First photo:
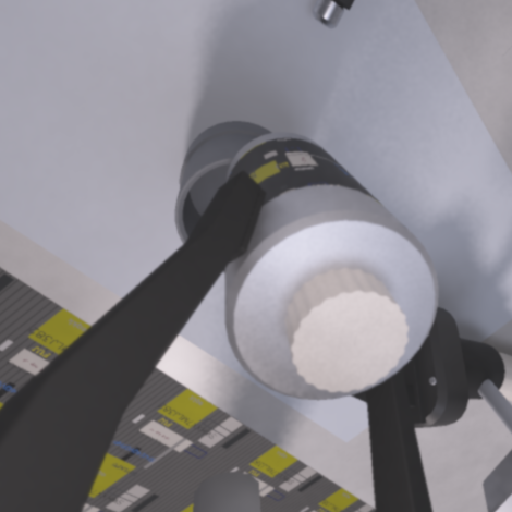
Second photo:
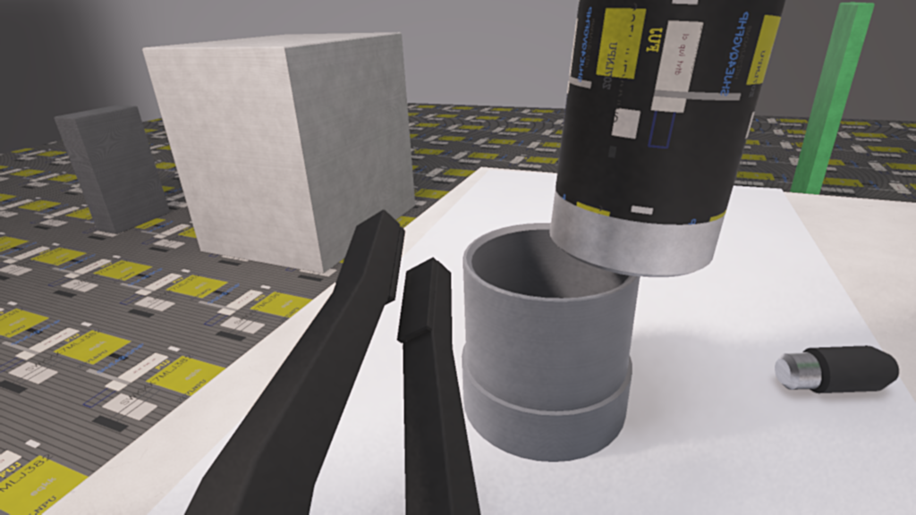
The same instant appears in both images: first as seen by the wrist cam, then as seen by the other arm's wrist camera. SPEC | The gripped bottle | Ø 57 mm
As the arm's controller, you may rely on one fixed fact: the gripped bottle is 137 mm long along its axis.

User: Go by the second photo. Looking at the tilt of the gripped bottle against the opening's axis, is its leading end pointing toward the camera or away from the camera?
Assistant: Toward
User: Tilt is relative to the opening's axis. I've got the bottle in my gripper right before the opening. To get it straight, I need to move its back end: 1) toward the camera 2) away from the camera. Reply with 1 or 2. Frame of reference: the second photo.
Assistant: 1
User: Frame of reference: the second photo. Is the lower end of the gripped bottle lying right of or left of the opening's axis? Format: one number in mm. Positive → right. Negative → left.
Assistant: 28.0
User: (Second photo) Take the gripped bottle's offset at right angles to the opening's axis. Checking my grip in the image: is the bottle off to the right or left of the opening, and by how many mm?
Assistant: Right, 28.0 mm
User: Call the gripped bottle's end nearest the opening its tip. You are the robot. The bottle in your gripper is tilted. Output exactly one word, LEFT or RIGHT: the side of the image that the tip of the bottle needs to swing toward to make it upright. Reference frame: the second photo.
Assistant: RIGHT
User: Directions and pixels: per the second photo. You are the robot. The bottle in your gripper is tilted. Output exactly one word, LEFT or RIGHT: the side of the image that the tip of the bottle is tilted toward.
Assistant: LEFT
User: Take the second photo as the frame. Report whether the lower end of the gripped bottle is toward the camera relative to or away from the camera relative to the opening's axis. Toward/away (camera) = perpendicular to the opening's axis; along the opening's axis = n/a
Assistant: Toward
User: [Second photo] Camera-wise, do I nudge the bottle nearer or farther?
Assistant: farther
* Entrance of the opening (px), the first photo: [244, 220]
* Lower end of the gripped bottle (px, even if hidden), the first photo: [284, 190]
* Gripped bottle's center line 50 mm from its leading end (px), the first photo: [298, 222]
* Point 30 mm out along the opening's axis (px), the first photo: [246, 246]
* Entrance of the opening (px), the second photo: [549, 255]
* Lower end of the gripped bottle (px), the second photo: [627, 244]
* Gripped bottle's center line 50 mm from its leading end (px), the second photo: [655, 103]
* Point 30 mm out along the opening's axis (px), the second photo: [553, 180]
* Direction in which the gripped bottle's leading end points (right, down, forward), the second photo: [-0.05, 0.91, 0.42]
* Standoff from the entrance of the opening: 7.5 mm
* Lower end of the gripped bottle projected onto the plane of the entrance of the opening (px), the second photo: [625, 263]
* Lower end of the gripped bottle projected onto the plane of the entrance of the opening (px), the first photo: [282, 185]
